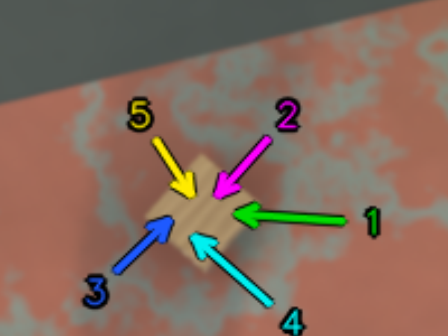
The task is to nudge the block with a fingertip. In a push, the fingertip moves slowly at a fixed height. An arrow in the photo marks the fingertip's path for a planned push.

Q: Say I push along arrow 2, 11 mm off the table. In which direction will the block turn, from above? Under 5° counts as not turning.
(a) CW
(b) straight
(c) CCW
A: b
